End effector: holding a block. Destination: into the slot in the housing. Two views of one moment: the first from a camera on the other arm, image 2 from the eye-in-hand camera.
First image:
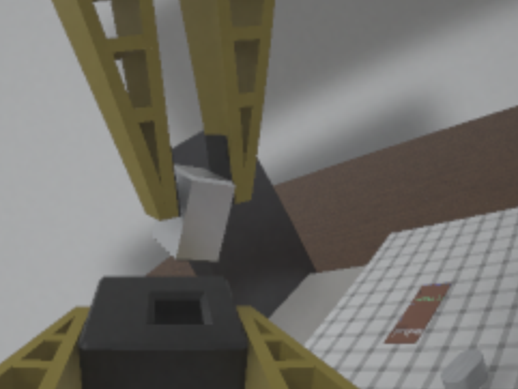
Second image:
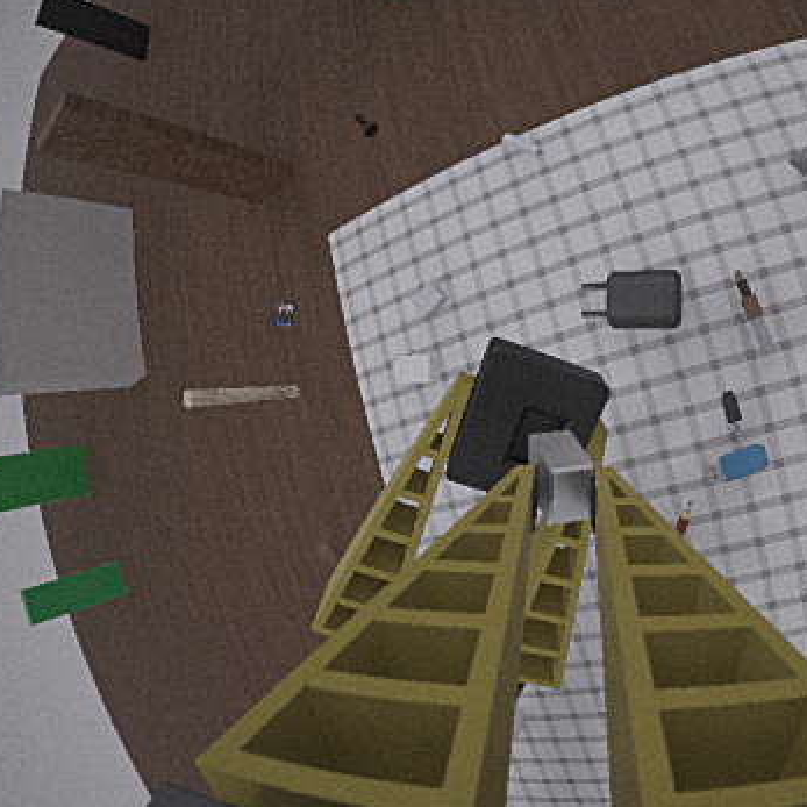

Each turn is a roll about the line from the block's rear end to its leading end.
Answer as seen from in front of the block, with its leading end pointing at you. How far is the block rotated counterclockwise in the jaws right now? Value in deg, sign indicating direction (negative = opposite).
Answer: 1
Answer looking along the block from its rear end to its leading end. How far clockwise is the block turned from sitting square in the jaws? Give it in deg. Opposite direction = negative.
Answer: 1
